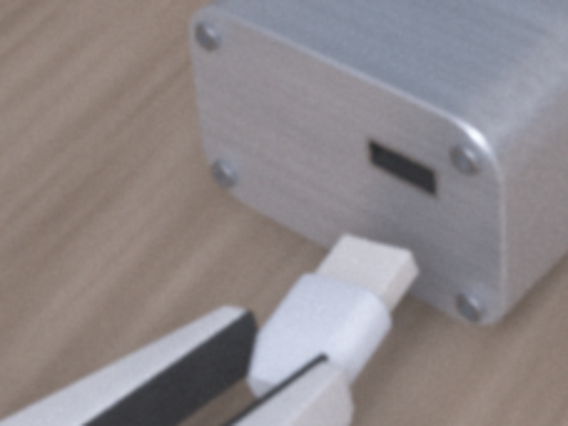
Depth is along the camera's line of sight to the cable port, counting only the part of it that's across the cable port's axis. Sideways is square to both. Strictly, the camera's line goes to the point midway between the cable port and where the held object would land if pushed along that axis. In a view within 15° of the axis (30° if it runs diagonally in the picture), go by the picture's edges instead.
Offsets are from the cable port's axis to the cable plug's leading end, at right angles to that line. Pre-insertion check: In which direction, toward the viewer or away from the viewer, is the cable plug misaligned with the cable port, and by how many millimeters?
Toward the viewer, 2.0 mm
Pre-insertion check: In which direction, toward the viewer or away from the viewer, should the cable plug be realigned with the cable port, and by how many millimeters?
Away from the viewer, 2.0 mm
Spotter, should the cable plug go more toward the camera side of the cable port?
No
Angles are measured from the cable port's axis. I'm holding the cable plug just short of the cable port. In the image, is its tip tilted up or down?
Up
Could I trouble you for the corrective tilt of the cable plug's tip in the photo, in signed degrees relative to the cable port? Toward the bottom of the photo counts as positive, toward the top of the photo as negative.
+10°
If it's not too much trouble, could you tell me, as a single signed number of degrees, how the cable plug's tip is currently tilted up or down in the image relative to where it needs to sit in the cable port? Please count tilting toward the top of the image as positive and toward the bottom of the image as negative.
+10°
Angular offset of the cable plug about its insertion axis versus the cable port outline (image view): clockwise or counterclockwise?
counterclockwise
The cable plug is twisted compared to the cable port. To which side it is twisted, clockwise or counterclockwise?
Counterclockwise
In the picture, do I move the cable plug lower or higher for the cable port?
Move it higher in the picture.
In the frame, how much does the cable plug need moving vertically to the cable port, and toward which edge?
6.7 mm, toward the top edge
